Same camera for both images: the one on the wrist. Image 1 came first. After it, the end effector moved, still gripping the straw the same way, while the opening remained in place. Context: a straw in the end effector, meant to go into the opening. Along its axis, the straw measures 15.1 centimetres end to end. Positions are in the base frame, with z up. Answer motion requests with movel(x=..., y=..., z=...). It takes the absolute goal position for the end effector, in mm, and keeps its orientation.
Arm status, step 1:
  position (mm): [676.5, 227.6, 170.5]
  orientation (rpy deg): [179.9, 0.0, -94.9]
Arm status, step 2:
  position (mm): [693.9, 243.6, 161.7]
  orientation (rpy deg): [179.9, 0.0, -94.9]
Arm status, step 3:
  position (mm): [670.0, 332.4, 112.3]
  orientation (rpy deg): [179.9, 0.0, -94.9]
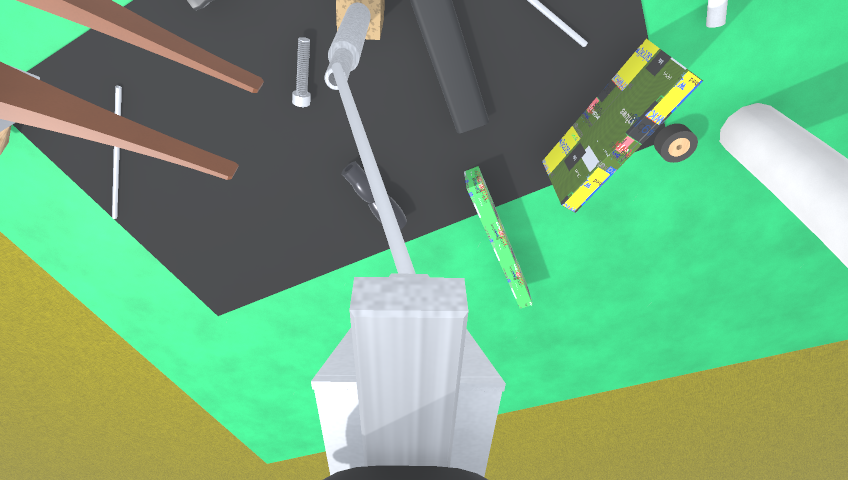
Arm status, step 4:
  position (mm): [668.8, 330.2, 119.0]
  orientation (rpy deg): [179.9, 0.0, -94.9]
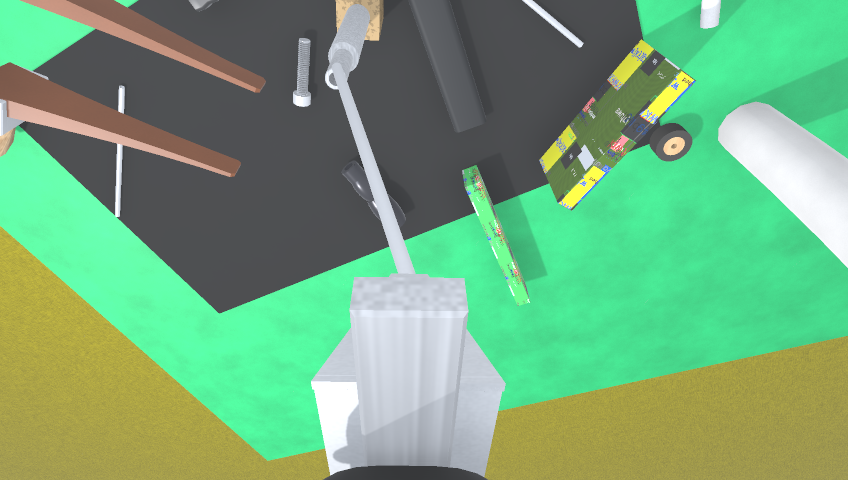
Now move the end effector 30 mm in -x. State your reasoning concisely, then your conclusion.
Now at [668.8, 330.2, 119.0]
Move by [-30.0, 0.0, 0.0]
x: 668.8 - 30.0 = 638.8
y: 330.2 + 0.0 = 330.2
z: 119.0 + 0.0 = 119.0
=> movel(x=638.8, y=330.2, z=119.0)
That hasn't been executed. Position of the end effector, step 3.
[670.0, 332.4, 112.3]
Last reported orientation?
[179.9, 0.0, -94.9]
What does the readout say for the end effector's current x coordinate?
668.8
